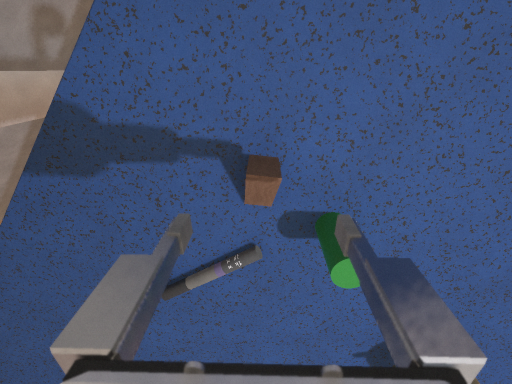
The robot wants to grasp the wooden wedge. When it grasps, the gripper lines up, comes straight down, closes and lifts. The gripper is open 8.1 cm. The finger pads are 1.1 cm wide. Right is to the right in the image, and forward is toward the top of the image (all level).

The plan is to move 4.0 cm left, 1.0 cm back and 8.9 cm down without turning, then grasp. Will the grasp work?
No

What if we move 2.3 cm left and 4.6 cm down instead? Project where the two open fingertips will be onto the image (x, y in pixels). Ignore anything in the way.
(176, 187) and (286, 187)

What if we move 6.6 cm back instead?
(203, 302) and (321, 304)

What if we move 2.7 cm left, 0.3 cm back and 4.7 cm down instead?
(173, 190) and (281, 191)

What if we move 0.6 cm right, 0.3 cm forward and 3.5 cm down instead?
(213, 191) and (332, 192)
